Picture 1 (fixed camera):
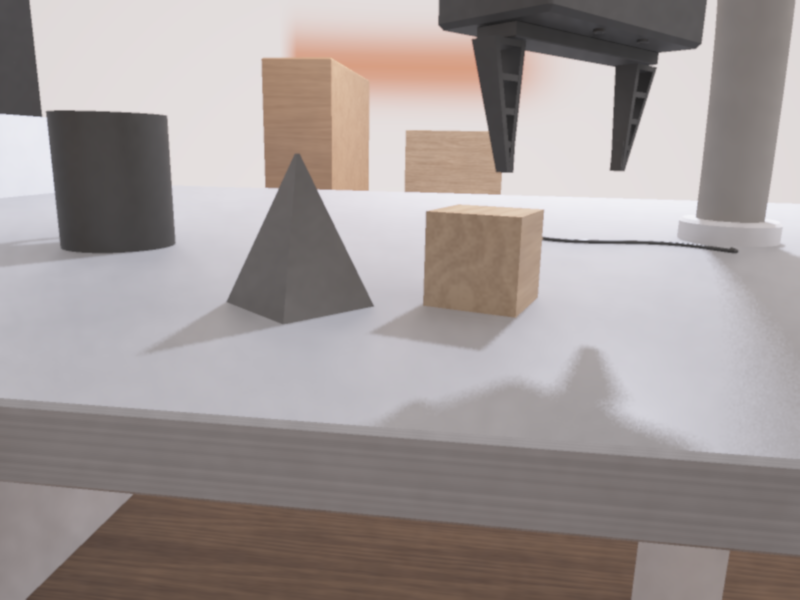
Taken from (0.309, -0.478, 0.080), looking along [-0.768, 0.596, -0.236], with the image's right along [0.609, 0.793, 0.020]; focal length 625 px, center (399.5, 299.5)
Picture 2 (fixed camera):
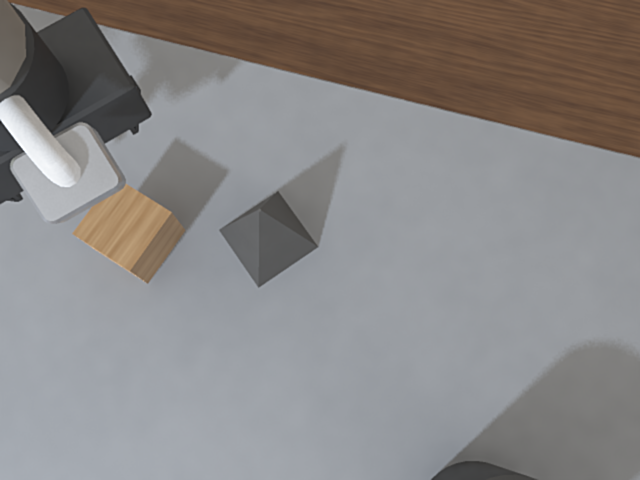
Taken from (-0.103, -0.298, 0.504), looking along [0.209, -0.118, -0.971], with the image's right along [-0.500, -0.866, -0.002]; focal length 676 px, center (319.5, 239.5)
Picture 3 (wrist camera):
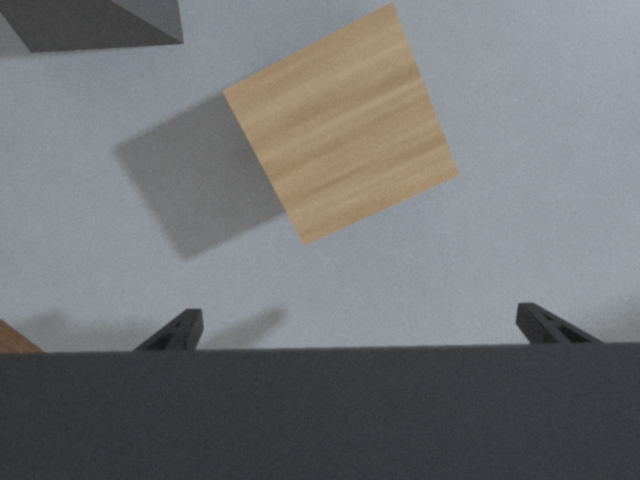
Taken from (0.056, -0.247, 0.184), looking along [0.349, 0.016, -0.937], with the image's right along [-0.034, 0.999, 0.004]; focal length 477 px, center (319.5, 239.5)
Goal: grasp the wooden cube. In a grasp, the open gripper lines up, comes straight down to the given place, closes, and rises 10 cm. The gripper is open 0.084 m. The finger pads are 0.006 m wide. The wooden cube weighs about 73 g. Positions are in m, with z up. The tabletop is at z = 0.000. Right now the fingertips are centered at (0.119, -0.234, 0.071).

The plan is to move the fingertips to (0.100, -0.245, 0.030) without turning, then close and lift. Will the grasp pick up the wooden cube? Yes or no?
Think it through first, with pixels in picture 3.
Open fingertips: (194, 203) and (445, 198)
Their height above the table: 0.030 m
Way in: clear.
The fingers overlap it by 0.020 m from their tips.
They meet a corner or a slope.
That's too steep for friction to hold.
Answer: No

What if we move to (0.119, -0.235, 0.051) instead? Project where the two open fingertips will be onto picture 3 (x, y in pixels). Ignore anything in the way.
(215, 285) and (487, 280)

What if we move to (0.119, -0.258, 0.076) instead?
(105, 325) and (430, 319)

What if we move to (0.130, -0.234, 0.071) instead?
(205, 351) and (509, 345)
